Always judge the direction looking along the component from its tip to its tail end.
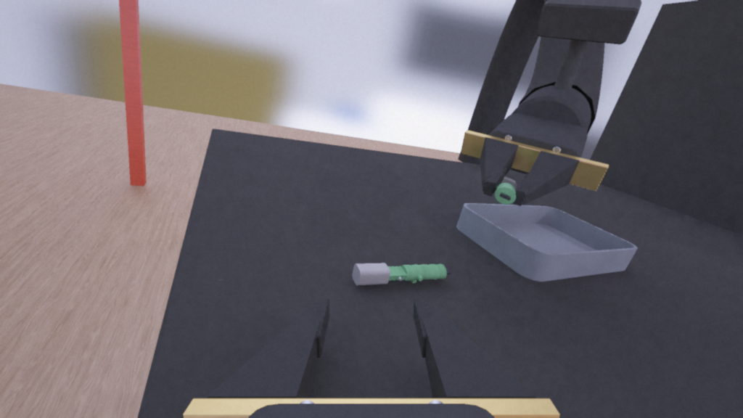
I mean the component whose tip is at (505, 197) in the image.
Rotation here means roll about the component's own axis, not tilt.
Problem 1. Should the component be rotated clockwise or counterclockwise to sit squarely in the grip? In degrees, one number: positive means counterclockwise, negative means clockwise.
+7.4

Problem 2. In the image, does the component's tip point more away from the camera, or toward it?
toward
